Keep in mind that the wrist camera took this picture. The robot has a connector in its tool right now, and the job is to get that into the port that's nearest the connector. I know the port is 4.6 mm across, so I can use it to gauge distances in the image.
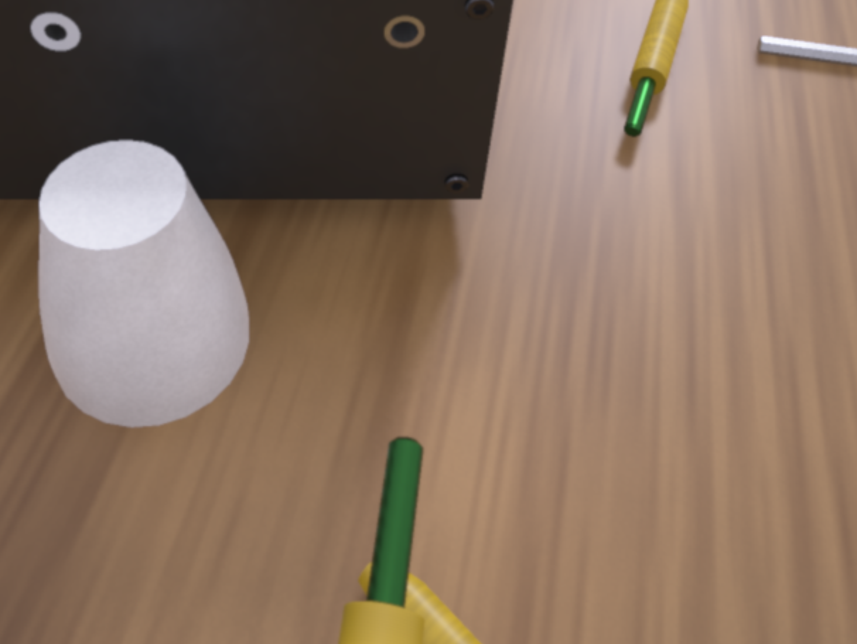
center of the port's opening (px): (404, 32)
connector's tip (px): (406, 441)
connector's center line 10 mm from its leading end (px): (394, 532)
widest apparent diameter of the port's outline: 28 px
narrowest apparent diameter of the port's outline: 22 px
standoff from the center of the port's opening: 71 mm
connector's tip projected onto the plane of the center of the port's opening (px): (386, 41)
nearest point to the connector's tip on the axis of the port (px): (433, 433)
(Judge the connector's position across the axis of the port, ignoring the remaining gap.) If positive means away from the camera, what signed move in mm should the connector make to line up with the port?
-2 mm
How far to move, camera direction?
2 mm toward the camera.
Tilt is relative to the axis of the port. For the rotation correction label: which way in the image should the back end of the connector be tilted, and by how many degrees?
Right, 10.2°
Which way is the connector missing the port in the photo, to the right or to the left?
It's missing it to the left.
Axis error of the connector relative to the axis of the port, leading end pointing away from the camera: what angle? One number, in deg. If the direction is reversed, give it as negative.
-4.1
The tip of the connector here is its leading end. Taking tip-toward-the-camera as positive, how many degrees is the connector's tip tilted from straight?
4.1 degrees
